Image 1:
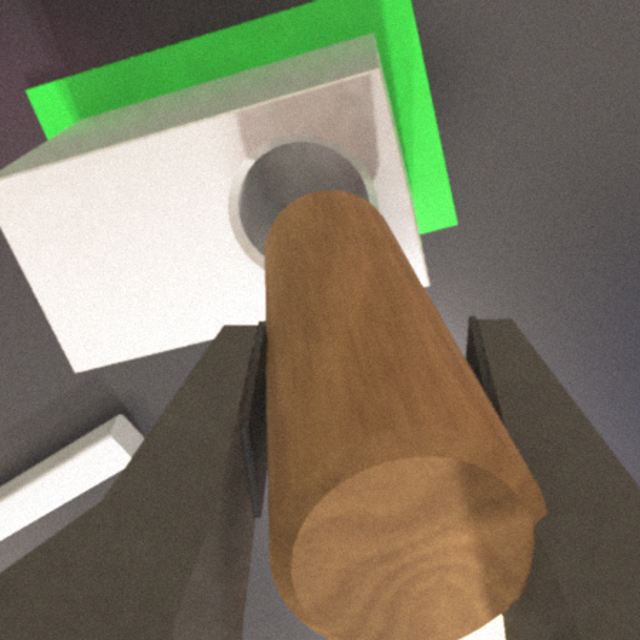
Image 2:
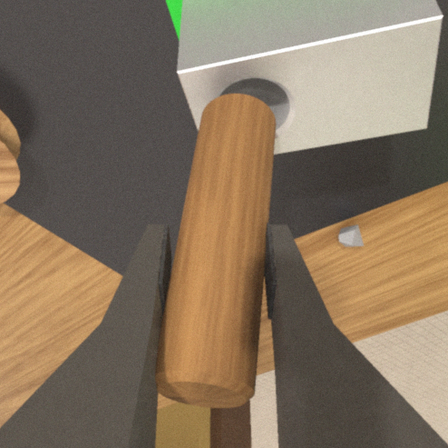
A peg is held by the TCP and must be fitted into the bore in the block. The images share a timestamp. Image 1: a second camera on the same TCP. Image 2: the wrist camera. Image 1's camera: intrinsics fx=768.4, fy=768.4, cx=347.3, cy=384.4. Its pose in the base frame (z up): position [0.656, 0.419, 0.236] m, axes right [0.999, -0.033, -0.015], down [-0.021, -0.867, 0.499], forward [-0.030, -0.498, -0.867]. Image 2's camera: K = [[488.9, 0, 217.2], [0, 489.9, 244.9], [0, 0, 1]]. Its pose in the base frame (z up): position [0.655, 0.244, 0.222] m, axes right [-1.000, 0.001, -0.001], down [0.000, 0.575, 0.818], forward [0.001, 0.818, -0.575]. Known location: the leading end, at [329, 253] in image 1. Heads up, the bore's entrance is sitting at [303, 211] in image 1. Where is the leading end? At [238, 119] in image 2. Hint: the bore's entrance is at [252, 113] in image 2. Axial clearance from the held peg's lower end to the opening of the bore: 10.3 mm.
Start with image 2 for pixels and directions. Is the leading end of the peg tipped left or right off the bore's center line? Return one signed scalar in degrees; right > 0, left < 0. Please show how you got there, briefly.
Leading end at [238, 119]
50 mm back along its center line: [223, 234]
If it were straight, that would be at [242, 230]
The difference has a component of 20.0 px left
At about 3.26 px/mm, that's 20.0 / 3.26 = 6.1 mm
Its tail end leans asin(6.1 / 50) = 7° that way, so its leading end points right
So: +7
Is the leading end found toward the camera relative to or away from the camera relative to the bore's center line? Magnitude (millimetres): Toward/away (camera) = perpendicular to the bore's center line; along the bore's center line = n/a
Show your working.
Image 2: leading end at [238, 119], bore at [252, 113]
Image 1: leading end at [329, 253], bore at [303, 211]
Let g be the gap along the axis, d the offset away from image 2's camera, and s the offset to the right in image 2
s ≈ -5.3 mm
In image 2 it looks 1.7 mm out along the axis: 0.64 g + 0.77 d + 0.02 s = 1.7
In image 1 it looks 7.0 mm out along the axis: 0.3 g - 0.89 d + 0.33 s = 7.0
Solving: g = 10.4 mm, d = -6.3 mm
So: Toward, 6.3 mm
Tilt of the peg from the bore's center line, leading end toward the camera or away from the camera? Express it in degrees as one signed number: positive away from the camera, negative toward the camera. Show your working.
Leading end at [238, 119]
50 mm back along its center line: [223, 234]
If it were straight, that would be at [242, 230]
The difference has a component of 4.5 px away from the camera
At about 1.95 px/mm, that's 4.5 / 1.95 = 2.3 mm
Its tail end leans asin(2.3 / 50) = 3° that way, so its leading end points toward the camera
So: -3
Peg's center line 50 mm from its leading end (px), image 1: [355, 349]
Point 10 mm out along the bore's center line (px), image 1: [300, 226]
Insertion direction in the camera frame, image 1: [0.02, -0.50, 0.87]
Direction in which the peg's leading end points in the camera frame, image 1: [-0.10, -0.44, 0.89]
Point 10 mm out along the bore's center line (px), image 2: [253, 131]
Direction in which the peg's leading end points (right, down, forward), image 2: [0.12, -0.84, 0.52]
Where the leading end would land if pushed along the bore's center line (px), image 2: [238, 101]
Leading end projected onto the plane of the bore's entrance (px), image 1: [331, 236]
